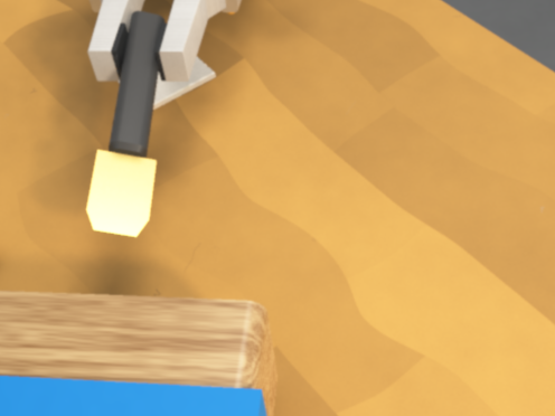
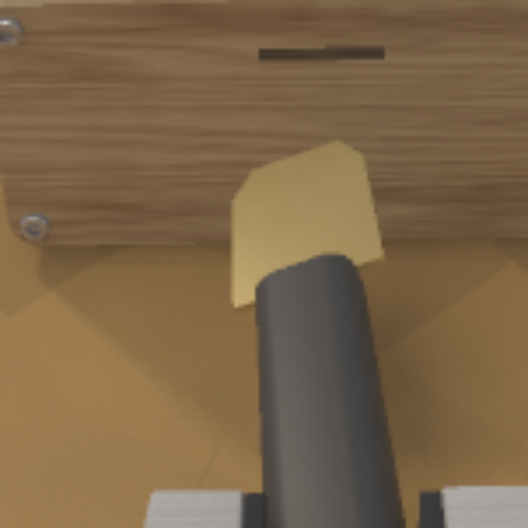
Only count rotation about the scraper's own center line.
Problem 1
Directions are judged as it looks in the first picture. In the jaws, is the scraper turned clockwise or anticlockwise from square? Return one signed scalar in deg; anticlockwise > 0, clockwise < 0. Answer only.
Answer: -19
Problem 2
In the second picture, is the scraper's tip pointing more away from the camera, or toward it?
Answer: away
